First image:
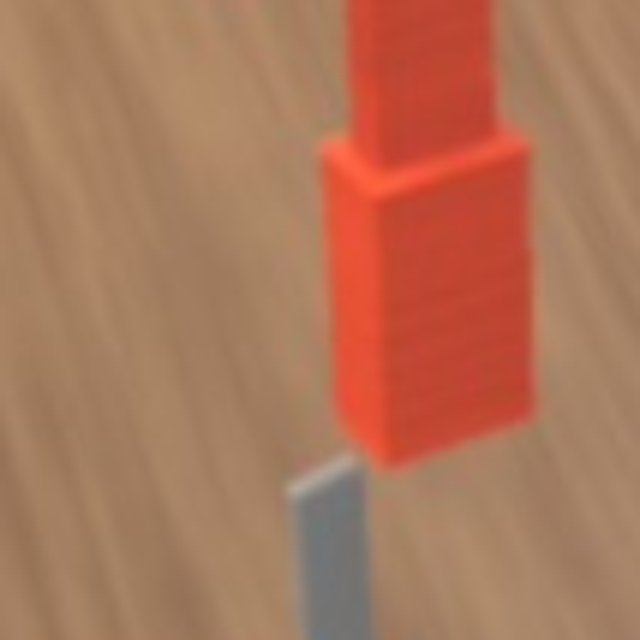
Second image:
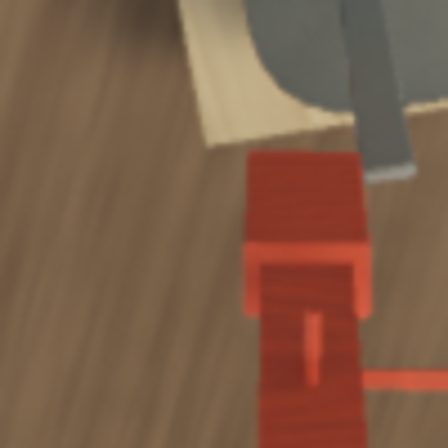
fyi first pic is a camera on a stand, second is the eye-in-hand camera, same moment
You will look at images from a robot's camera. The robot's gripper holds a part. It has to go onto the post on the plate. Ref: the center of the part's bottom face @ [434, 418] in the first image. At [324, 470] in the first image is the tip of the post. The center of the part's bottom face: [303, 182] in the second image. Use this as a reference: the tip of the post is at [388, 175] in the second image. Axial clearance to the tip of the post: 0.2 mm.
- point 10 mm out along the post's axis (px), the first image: [315, 331]
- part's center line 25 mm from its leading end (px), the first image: [420, 59]
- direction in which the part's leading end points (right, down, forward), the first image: [-0.03, 0.83, 0.56]
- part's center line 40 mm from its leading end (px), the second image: [310, 413]
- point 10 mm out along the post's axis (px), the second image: [396, 222]
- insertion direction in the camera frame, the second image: [0.01, -0.23, 0.97]
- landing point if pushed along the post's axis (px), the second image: [303, 182]
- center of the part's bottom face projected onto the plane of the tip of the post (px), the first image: [434, 421]

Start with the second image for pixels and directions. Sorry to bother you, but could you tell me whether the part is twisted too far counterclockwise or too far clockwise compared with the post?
Clockwise

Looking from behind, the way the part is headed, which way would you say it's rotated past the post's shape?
Clockwise.

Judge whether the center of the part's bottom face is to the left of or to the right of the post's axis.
left

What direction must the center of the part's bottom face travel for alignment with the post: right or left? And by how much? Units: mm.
right, 7.7 mm

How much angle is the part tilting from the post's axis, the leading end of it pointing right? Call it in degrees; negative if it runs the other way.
+1
